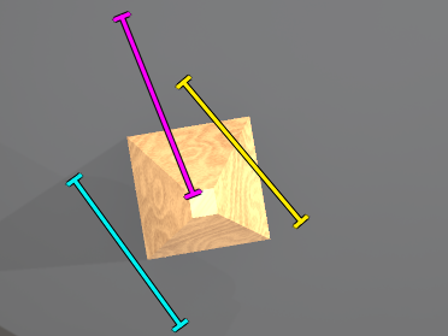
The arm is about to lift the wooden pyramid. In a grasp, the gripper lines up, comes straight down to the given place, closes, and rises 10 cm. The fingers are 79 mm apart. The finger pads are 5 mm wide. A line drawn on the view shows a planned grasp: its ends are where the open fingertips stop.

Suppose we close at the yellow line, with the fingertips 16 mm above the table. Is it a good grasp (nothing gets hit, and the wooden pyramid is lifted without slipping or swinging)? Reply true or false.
false
